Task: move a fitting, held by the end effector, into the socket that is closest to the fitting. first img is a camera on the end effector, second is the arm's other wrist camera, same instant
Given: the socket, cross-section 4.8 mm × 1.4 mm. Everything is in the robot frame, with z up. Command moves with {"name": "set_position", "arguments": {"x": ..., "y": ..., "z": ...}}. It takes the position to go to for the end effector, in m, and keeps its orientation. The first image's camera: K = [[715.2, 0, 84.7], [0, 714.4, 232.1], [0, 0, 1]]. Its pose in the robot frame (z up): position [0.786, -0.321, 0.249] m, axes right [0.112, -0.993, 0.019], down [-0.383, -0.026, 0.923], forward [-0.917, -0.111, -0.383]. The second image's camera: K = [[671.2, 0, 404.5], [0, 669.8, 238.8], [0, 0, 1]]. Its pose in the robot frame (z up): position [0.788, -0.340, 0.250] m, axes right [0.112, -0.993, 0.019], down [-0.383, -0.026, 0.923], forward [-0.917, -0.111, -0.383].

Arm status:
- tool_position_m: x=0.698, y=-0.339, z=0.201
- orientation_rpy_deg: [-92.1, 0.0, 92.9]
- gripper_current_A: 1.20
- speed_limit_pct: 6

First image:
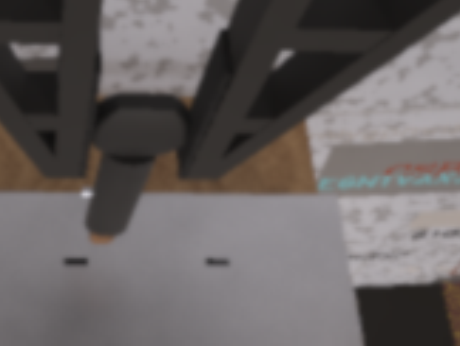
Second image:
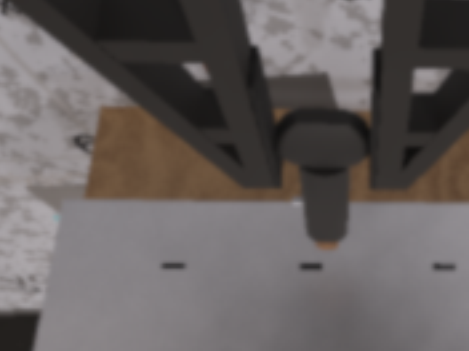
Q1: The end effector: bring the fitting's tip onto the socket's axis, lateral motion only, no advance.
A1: {"name": "set_position", "arguments": {"x": 0.698, "y": -0.335, "z": 0.201}}
